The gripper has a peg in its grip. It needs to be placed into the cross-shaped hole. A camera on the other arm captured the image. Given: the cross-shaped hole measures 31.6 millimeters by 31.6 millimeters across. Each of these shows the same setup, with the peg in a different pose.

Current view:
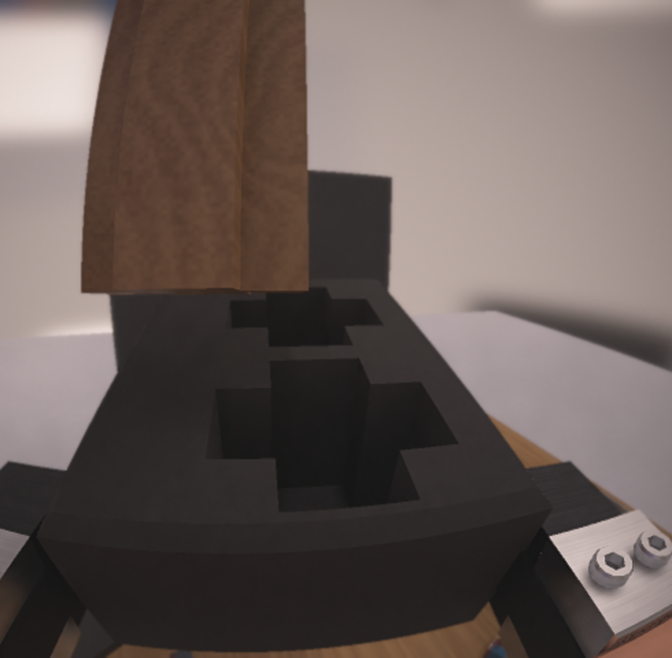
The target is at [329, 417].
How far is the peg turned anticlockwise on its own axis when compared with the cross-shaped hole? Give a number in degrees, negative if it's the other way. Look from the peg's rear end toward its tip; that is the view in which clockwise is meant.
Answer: -2
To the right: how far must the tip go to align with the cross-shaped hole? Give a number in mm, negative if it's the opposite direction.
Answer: 17.5
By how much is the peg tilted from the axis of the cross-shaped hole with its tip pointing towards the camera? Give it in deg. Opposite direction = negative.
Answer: 21
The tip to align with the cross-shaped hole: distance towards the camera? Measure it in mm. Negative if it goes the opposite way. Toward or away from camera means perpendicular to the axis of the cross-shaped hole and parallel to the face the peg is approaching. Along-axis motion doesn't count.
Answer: 10.0
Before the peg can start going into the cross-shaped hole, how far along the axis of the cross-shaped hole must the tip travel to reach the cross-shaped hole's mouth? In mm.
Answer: 14.3 mm

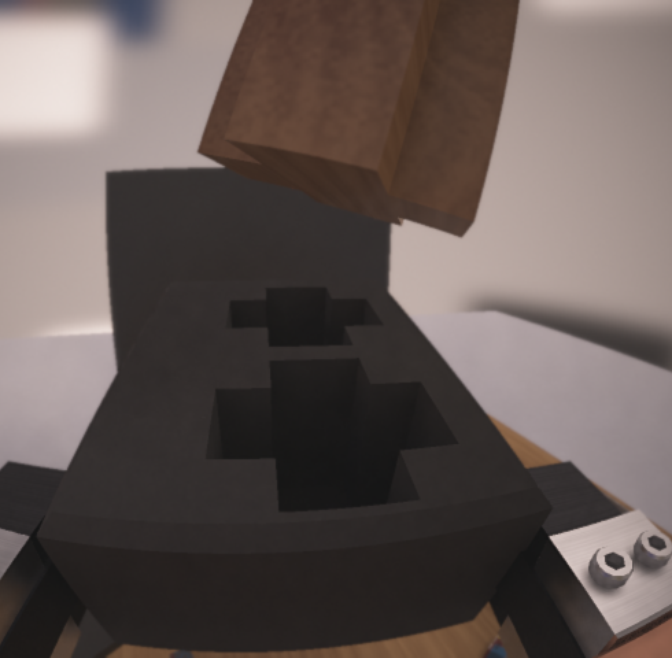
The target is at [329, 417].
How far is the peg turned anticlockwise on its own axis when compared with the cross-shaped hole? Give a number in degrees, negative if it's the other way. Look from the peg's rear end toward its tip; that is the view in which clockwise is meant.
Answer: -26
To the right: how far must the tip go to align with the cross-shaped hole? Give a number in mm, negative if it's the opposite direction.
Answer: 0.7
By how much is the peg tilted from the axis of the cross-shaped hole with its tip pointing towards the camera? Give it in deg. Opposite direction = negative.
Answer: 14
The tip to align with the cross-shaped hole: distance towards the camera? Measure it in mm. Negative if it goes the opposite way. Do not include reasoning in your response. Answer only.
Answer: 1.9
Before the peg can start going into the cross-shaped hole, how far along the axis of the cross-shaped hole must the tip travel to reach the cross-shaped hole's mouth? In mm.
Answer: 28.7 mm

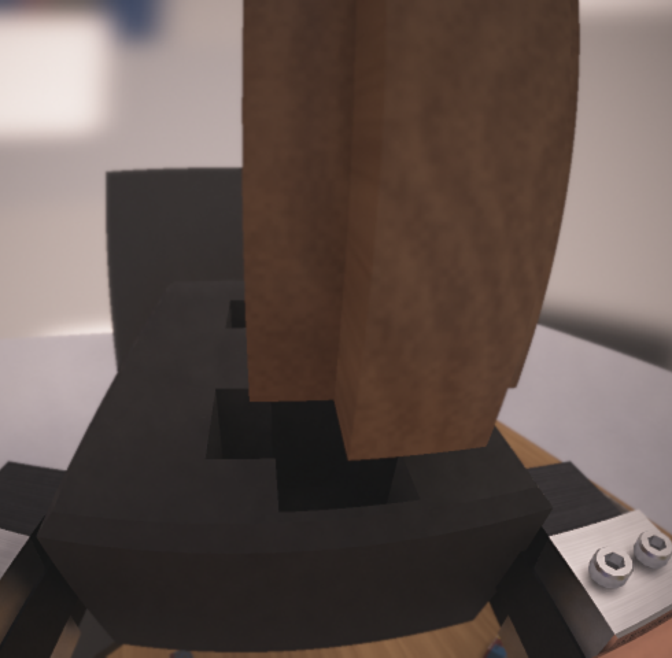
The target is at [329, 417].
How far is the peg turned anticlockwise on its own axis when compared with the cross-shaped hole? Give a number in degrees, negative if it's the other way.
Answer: -1
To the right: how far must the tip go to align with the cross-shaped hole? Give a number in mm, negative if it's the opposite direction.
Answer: -5.6
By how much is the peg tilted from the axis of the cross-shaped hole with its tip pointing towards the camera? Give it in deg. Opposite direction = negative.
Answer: -3
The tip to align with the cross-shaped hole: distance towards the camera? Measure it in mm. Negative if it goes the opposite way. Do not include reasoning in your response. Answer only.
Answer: -2.7
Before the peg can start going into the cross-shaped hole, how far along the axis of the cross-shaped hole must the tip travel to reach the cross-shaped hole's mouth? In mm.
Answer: 10.6 mm

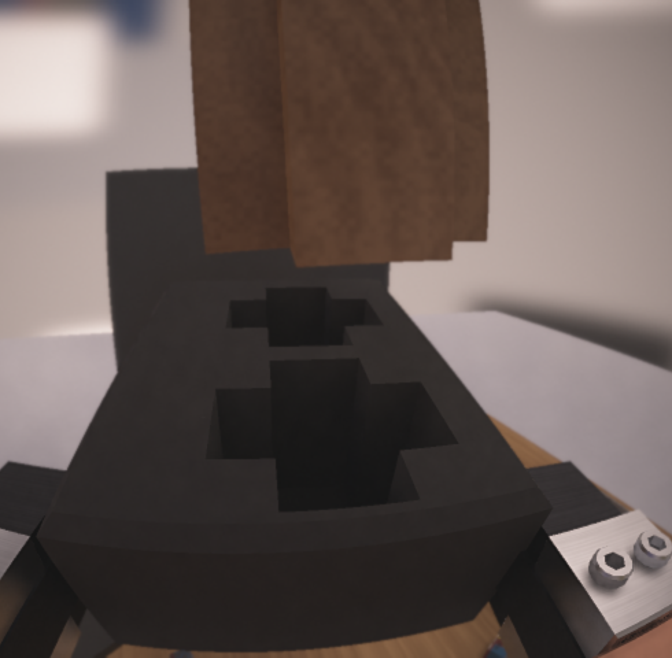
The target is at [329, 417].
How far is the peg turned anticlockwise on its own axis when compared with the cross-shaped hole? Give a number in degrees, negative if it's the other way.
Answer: -1
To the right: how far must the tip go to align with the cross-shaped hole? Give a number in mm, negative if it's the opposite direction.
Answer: -0.2
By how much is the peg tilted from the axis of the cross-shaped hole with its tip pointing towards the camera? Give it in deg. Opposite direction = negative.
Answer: 2
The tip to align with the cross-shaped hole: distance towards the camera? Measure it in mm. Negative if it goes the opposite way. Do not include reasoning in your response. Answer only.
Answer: 2.1
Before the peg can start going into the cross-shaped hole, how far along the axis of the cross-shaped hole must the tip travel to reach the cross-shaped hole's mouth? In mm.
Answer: 23.9 mm

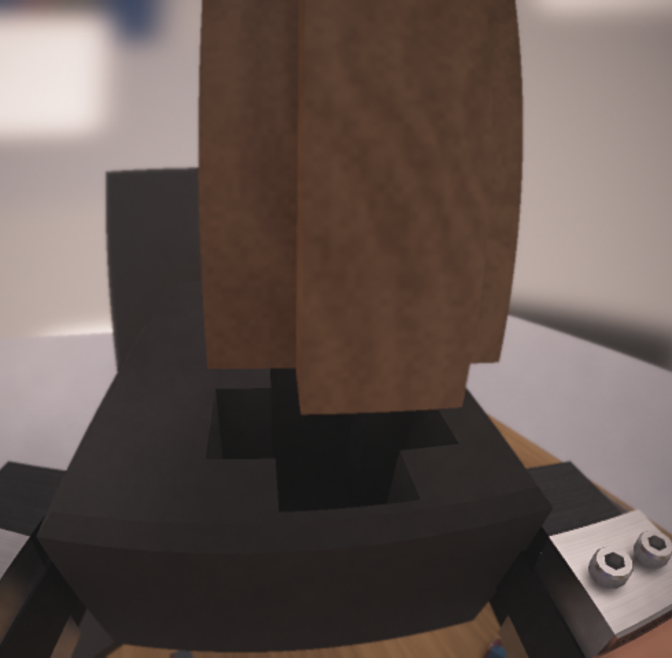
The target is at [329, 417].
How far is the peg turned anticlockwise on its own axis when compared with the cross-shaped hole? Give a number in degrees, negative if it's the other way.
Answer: -2
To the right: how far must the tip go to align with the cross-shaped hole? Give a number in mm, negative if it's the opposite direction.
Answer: -1.9
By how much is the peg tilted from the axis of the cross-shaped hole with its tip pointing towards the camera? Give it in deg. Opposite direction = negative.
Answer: 6
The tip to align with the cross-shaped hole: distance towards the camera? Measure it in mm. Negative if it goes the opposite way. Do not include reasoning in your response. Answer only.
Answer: -3.8
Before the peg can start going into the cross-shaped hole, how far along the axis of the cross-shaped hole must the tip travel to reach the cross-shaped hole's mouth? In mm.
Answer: 13.3 mm

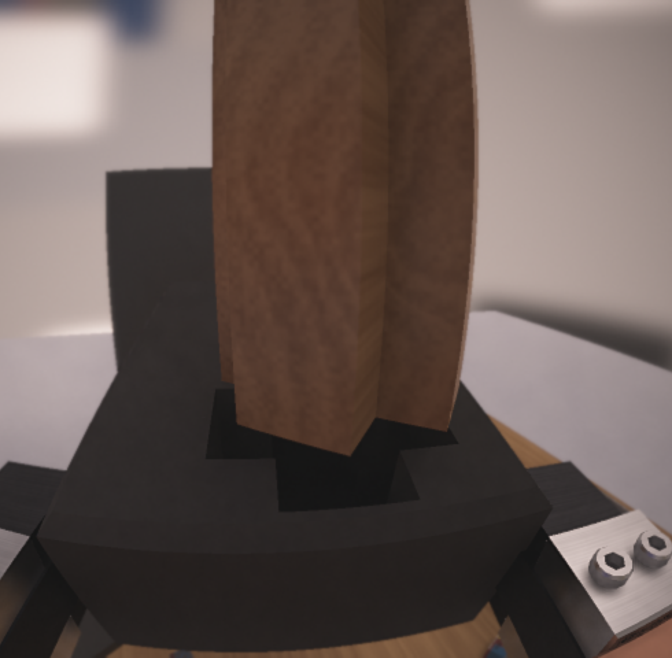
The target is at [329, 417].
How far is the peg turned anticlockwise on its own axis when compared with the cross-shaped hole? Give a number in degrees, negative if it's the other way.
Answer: -32
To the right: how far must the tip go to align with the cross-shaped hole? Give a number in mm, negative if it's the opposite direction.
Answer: -1.3
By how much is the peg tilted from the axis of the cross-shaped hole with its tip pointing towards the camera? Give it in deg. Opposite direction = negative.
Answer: 7
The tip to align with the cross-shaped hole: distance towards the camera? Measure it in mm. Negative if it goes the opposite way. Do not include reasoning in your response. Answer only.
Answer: 1.5
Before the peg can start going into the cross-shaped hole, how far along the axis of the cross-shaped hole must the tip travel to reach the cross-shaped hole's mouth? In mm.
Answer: 4.4 mm

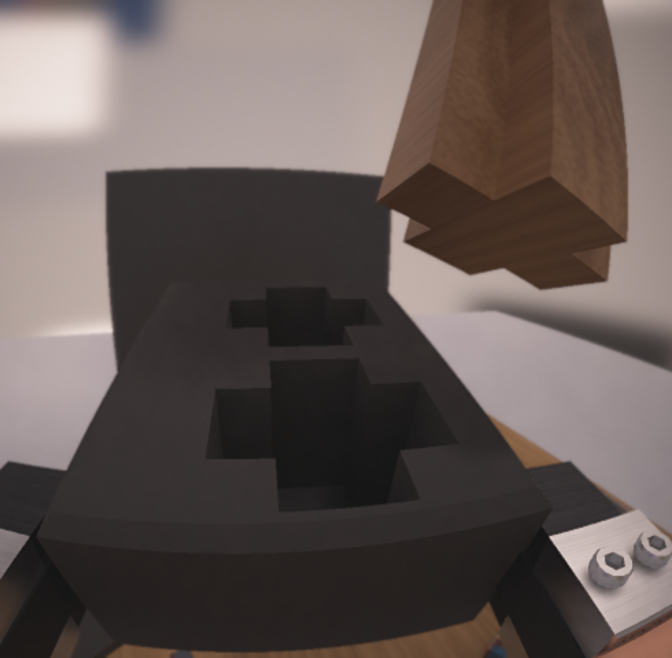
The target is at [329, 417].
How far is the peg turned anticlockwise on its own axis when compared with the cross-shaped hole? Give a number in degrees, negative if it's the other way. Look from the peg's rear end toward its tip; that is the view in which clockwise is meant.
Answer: 3
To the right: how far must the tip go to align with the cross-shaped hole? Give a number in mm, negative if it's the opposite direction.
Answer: -18.3
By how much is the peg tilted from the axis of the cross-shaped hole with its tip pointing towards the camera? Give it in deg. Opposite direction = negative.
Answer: 34
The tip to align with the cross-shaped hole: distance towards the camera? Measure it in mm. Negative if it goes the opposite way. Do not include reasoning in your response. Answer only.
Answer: 7.9
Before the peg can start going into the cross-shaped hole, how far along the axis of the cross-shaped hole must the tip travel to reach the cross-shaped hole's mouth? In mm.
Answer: 24.6 mm

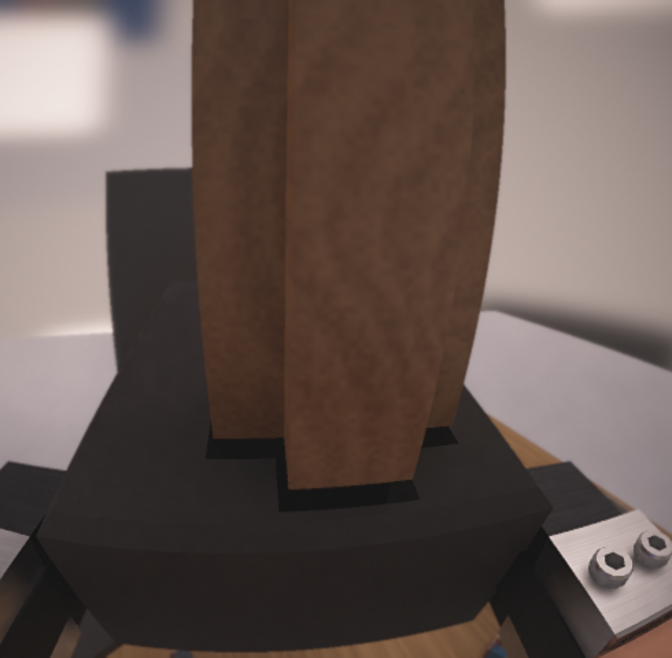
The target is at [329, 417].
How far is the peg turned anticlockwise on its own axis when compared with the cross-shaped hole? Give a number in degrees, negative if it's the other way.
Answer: 0
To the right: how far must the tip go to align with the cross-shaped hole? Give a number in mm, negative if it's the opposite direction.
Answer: 0.0
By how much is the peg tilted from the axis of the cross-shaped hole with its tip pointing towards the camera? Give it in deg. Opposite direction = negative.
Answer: 0
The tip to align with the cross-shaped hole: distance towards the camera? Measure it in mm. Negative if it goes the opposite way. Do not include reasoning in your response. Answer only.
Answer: 0.0
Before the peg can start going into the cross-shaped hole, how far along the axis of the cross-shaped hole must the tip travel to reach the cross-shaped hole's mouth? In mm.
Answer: 2.3 mm
